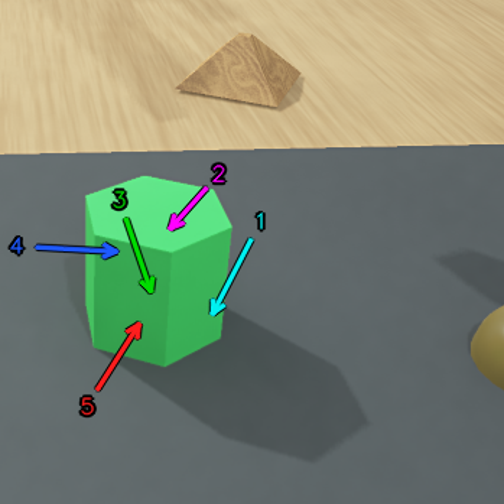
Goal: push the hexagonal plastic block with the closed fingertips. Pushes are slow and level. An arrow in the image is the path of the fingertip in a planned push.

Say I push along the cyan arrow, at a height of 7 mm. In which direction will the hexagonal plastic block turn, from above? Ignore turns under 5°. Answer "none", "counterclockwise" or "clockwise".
clockwise
